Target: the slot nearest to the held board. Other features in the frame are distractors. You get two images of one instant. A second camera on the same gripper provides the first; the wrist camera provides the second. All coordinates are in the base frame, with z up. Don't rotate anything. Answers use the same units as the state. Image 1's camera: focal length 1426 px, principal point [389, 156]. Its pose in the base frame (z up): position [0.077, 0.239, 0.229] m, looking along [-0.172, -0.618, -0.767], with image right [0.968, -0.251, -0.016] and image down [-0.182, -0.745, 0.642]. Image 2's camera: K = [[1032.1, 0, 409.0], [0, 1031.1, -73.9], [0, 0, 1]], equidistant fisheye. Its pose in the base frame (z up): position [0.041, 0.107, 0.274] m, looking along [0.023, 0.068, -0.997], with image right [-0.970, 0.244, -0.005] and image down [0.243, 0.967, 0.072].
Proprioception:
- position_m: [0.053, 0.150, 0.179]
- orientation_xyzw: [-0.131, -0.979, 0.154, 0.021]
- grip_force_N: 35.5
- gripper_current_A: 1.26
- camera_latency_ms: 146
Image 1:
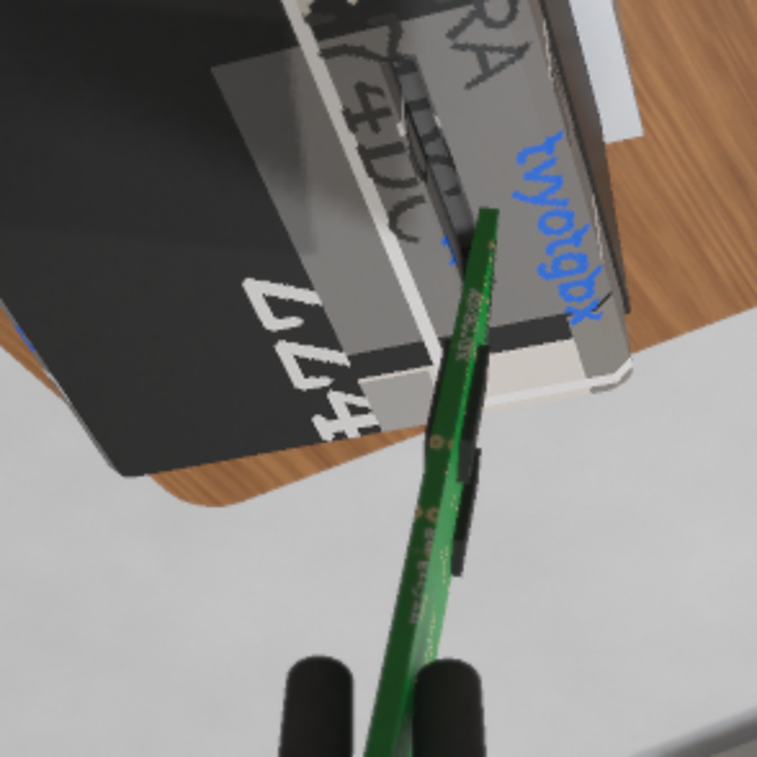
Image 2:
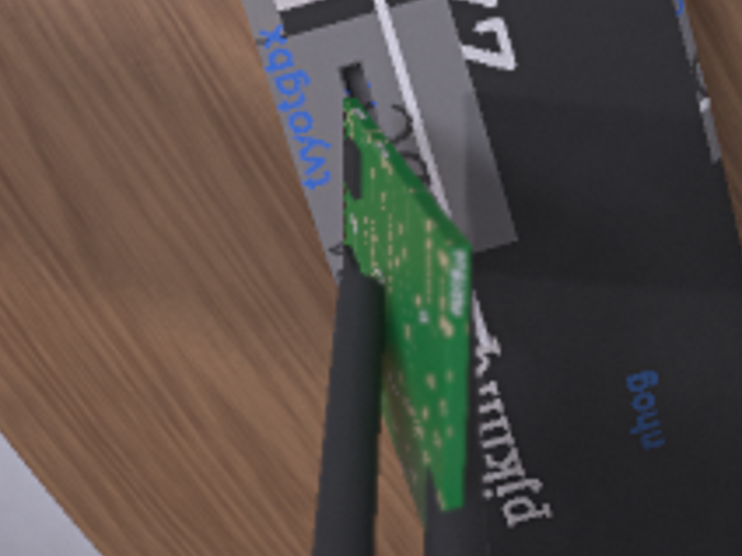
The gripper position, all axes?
[0.053, 0.150, 0.179]

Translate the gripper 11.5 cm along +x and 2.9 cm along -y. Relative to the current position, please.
[0.115, -0.029, 0.000]
